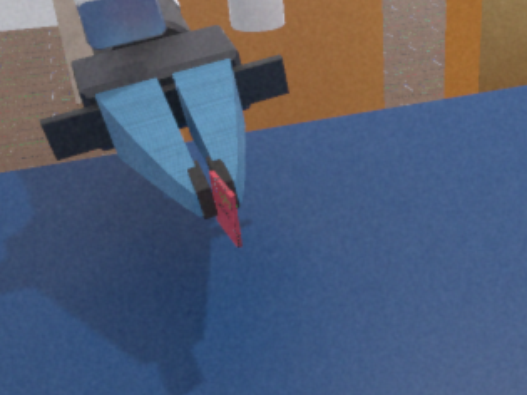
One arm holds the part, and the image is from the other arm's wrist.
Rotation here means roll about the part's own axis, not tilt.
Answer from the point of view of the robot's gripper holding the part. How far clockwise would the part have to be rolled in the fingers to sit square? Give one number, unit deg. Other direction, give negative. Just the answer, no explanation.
7
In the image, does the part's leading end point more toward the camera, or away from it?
toward
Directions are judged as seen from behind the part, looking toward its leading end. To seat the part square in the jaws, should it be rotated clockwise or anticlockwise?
clockwise
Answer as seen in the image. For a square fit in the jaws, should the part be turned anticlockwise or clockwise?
anticlockwise
